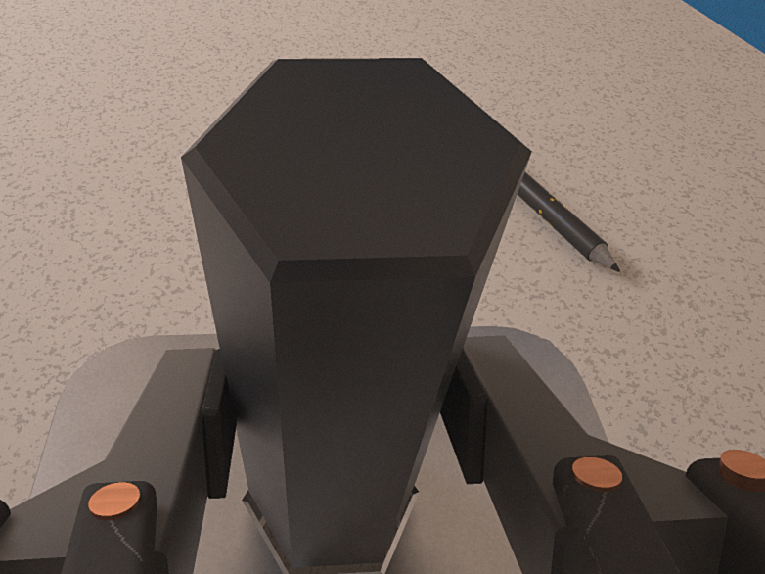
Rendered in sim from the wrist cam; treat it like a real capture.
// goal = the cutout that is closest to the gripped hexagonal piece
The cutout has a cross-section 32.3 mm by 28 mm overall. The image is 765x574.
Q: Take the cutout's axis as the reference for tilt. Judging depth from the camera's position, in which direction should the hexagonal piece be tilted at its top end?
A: Away from the camera's position
